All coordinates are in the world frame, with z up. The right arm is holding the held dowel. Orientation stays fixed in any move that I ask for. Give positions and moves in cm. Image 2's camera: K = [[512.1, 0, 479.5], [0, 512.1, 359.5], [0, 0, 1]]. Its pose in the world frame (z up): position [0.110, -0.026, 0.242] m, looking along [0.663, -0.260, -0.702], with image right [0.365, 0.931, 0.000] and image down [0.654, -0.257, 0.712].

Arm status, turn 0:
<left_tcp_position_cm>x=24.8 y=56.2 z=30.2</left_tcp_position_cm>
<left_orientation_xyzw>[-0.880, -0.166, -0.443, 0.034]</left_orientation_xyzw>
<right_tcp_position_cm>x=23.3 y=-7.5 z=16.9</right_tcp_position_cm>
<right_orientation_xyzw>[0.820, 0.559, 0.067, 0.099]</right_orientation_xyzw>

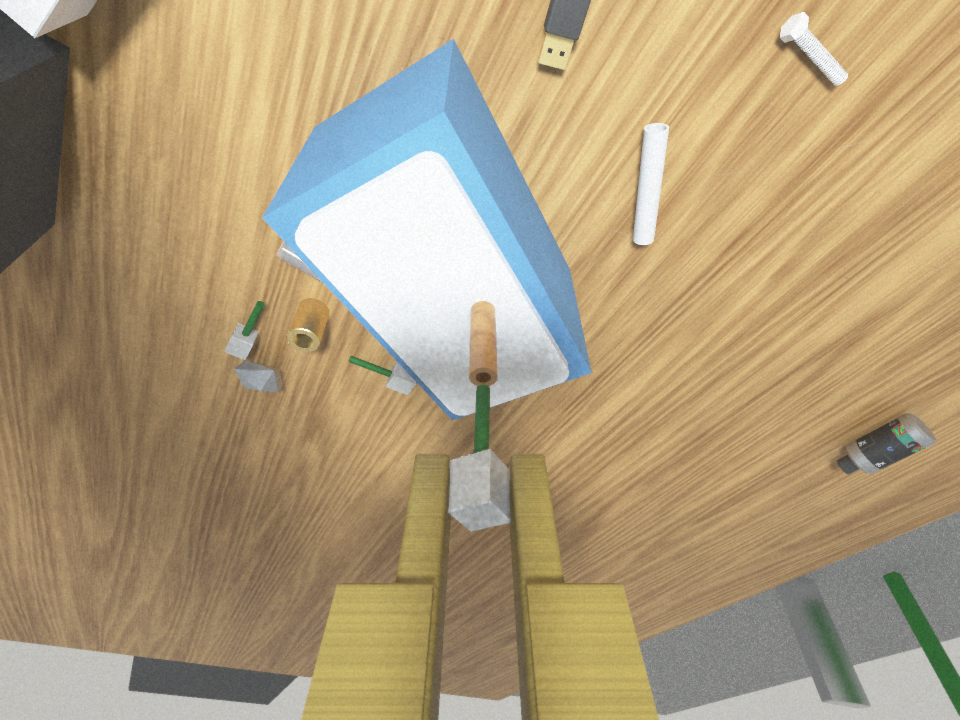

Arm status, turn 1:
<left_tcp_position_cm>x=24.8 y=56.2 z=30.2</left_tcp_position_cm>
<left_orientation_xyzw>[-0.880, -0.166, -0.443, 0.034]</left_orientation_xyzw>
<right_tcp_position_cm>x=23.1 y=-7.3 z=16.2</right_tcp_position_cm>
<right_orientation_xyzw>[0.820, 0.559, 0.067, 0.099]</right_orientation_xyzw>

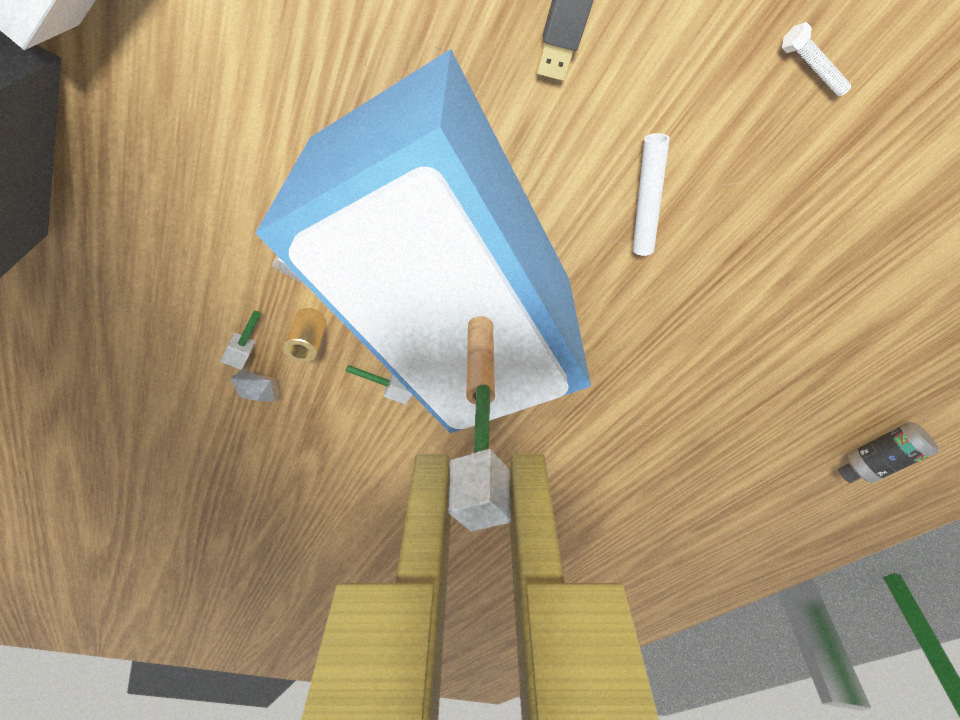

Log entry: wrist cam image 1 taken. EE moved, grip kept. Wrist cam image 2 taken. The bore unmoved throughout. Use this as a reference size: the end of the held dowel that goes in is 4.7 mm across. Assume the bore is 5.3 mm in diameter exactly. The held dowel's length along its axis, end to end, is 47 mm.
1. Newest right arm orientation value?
[0.820, 0.559, 0.067, 0.099]

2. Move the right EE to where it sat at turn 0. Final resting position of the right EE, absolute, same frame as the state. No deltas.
x=23.3 y=-7.5 z=16.9
